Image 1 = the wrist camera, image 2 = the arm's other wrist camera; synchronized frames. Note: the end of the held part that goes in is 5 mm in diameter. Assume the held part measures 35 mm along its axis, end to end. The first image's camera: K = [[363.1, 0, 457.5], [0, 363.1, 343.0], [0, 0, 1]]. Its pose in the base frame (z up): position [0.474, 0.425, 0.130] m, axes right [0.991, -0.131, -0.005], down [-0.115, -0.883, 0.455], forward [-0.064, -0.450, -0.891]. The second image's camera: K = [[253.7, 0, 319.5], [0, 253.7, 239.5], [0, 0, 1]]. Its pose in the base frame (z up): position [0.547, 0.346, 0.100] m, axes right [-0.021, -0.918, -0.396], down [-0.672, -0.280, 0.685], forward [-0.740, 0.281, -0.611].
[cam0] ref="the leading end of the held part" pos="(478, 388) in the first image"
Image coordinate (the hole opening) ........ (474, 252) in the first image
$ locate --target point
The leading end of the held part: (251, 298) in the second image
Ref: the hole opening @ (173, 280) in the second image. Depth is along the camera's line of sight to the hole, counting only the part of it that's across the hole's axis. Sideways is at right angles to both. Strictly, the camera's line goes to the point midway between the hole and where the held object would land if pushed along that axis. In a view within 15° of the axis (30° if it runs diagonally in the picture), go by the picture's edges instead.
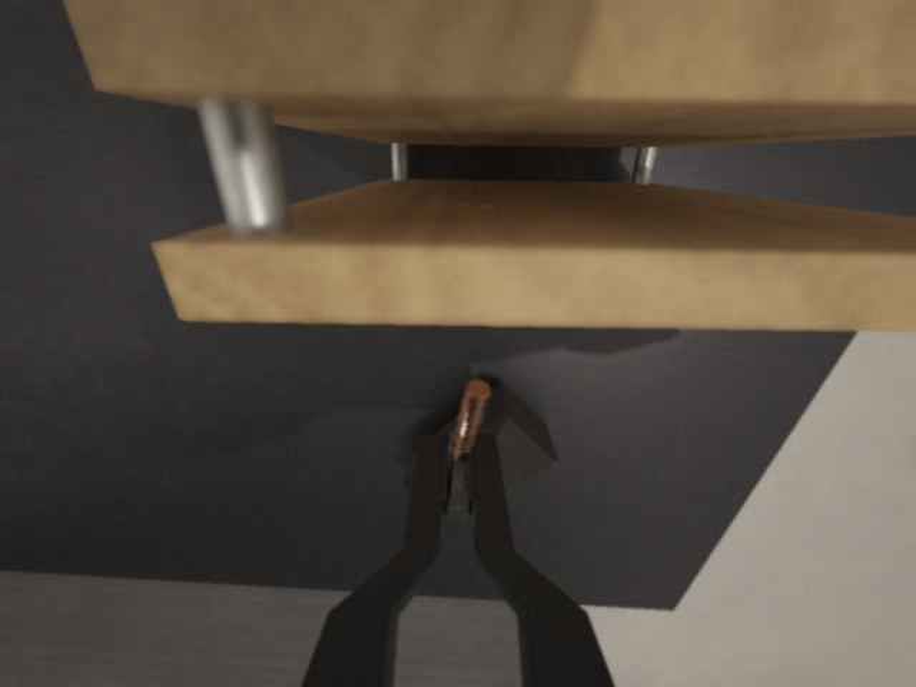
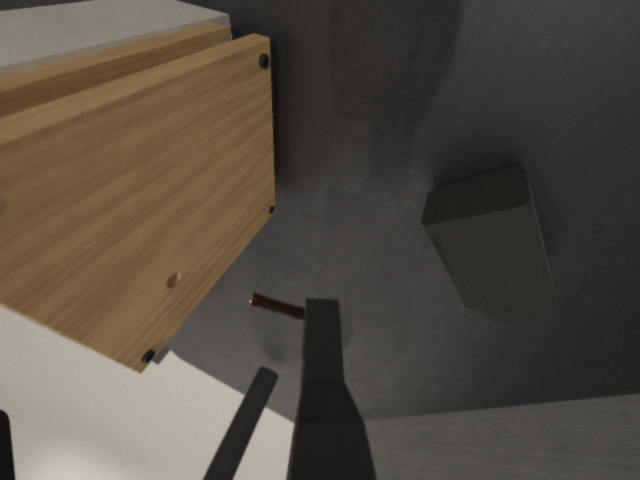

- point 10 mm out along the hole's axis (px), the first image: (472, 315)
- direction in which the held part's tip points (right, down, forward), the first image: [0.16, -0.76, -0.63]
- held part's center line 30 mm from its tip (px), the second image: (337, 324)
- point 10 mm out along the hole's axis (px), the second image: (198, 292)
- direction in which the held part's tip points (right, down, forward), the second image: [-0.95, -0.31, -0.08]
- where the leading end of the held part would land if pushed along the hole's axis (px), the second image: (183, 265)
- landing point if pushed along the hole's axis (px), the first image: (485, 244)
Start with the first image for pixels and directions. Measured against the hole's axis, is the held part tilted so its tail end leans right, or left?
left
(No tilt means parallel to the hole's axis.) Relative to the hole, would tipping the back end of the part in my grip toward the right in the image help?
Yes
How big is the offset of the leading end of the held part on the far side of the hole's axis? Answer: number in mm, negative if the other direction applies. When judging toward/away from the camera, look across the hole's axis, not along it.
+5.2
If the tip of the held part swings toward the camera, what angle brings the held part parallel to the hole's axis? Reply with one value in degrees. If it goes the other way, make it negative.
-12
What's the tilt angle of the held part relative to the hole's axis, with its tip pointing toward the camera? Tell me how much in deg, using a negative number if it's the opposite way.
+12
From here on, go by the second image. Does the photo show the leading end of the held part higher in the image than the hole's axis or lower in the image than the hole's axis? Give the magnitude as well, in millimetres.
higher, 5.5 mm
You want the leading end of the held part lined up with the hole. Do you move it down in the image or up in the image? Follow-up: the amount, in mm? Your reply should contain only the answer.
down, 5.5 mm
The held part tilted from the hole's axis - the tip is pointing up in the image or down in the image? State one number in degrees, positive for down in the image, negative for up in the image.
+9
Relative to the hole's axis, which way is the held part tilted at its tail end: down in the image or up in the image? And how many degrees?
up, 9°
